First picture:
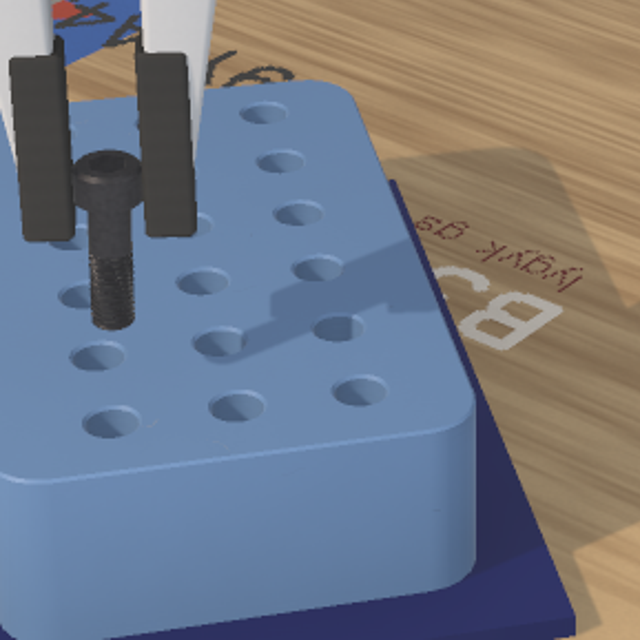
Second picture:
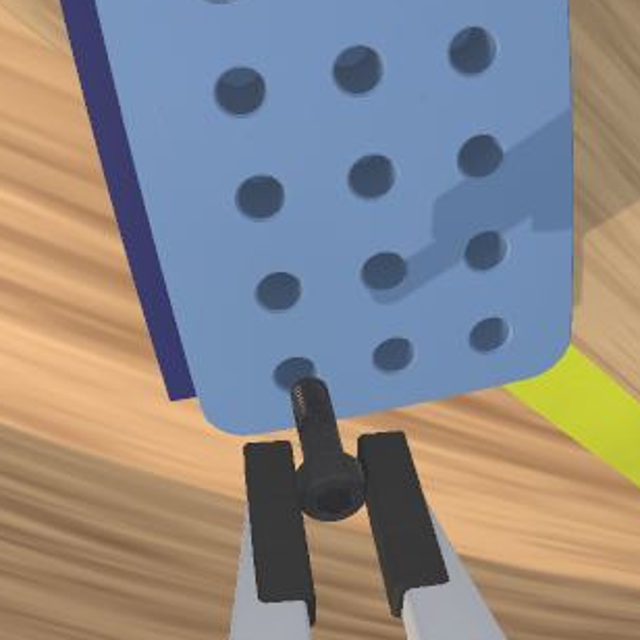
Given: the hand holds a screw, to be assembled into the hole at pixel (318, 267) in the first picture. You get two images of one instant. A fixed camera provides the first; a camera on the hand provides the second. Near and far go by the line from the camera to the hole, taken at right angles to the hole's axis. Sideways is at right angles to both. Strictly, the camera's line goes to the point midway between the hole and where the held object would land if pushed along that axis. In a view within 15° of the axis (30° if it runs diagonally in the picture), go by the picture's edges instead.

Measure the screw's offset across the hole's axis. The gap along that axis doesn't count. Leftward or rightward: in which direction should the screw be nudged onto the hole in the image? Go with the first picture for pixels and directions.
Rightward
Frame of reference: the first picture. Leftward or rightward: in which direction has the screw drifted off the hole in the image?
Leftward
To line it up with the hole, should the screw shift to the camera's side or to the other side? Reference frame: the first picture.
the other side
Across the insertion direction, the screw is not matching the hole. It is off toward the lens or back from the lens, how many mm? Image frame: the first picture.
Toward the lens, 31.8 mm.
